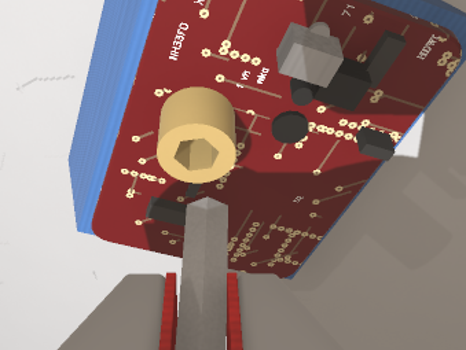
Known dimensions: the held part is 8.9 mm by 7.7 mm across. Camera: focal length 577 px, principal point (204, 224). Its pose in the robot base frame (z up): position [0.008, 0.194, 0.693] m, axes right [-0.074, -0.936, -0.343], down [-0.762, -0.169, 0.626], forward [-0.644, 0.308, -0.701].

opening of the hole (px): (196, 154)
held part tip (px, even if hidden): (207, 211)
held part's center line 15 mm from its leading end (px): (204, 274)

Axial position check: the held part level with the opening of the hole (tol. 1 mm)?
no
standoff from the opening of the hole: 11.6 mm
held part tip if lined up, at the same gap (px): (194, 197)
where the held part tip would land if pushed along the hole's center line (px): (208, 168)
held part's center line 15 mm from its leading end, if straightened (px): (206, 275)

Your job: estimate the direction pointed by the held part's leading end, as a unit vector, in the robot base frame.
[0.14, 0.30, -0.95]

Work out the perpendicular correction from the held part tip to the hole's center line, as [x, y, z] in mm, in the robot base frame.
[3.9, 1.8, 1.2]

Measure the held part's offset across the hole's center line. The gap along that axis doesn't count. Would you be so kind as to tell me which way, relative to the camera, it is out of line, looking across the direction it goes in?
Away from the camera

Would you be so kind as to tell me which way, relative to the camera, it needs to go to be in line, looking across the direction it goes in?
Toward the camera

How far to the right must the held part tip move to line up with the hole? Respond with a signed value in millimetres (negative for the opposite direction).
-2.5

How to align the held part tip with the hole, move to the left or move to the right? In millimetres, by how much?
2.5 mm left

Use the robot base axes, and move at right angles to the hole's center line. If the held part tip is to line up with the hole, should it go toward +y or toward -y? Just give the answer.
+y

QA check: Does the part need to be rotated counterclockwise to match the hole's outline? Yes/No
No

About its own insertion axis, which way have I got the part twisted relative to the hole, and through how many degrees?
Counterclockwise, through 19 degrees.

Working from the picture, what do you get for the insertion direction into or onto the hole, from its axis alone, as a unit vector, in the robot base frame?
[0.15, 0.31, -0.94]

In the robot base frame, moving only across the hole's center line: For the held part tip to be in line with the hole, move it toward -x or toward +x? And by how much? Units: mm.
3.9 mm +x

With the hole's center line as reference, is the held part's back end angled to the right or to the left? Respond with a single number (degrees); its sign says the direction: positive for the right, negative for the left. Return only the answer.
-1

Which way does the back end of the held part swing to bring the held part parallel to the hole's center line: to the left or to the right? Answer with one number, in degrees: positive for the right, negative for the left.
1
